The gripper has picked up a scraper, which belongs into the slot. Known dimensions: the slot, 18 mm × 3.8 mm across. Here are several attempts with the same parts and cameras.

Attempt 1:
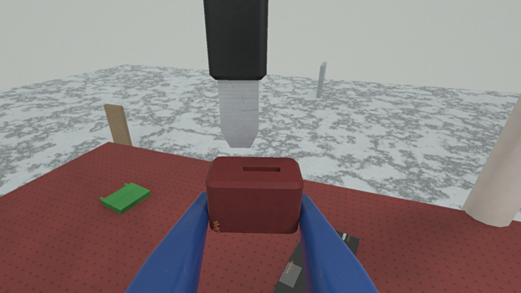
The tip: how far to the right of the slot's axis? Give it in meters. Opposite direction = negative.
-0.0101

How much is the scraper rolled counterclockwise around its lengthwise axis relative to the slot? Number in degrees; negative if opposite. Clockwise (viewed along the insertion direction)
-2

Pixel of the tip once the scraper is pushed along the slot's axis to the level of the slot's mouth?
(240, 168)

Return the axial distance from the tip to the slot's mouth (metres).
0.0114

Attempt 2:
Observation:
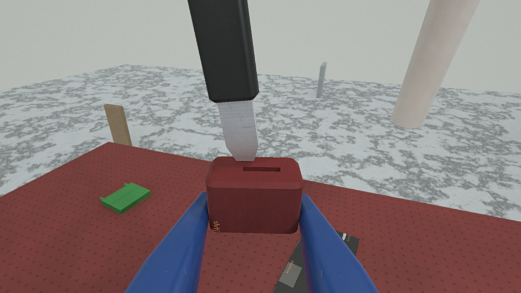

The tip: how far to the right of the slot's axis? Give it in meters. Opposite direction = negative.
-0.0081

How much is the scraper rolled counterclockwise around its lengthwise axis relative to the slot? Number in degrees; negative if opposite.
-14

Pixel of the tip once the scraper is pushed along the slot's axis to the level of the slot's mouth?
(245, 161)

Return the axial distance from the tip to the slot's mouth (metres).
0.0009

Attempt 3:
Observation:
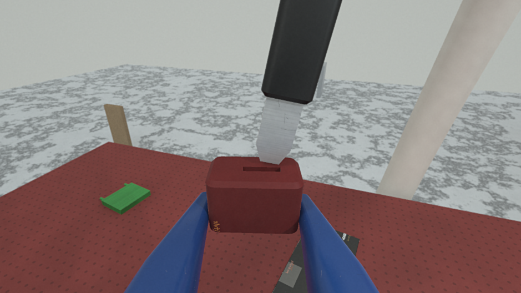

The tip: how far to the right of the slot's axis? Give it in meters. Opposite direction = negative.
0.0035

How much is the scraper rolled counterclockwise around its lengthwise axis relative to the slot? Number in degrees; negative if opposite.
0

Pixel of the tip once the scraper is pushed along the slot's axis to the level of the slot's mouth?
(269, 166)

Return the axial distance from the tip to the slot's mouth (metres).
0.0022

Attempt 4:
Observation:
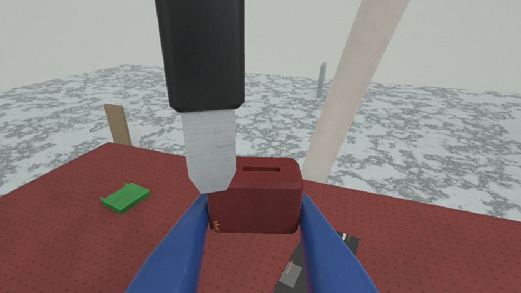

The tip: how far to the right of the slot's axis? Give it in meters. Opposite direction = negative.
-0.0199

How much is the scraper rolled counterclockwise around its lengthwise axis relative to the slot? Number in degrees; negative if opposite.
16

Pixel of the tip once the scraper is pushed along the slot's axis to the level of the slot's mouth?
(215, 209)

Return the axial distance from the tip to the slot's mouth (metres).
0.0086

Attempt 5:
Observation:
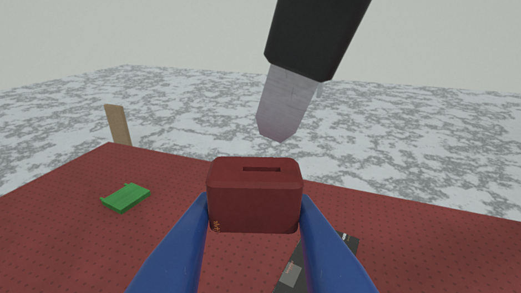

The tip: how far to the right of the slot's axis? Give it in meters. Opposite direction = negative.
0.0032

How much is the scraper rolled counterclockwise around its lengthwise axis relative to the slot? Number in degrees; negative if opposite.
-17

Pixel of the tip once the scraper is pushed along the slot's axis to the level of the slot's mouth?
(268, 180)

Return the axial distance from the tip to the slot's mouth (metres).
0.0210

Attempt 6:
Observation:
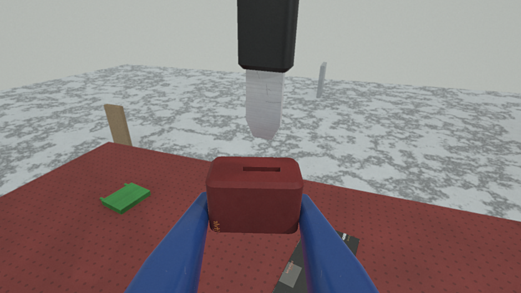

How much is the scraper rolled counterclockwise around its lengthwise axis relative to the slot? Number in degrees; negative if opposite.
-24

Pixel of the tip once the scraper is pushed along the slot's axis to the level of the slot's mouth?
(261, 163)

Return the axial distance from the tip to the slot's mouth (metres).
0.0141

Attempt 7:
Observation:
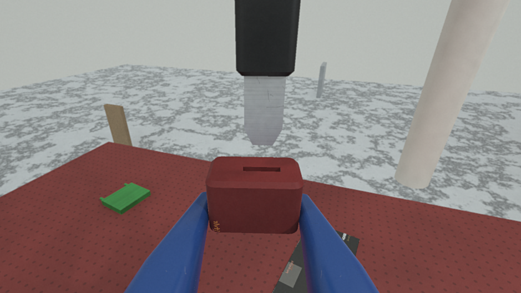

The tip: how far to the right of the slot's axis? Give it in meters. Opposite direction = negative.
0.0000

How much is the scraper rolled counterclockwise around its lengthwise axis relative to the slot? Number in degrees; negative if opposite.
0

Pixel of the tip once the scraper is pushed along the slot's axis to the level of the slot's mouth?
(261, 169)

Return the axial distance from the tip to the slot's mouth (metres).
0.0131

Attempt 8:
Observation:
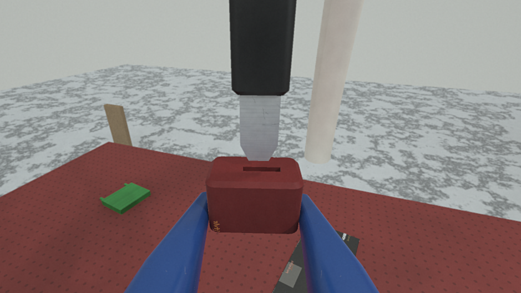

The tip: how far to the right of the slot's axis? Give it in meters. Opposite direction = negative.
-0.0016

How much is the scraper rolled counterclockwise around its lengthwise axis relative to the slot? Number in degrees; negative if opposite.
-1

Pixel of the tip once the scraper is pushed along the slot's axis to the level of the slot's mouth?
(258, 171)

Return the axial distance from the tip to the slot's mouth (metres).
0.0063
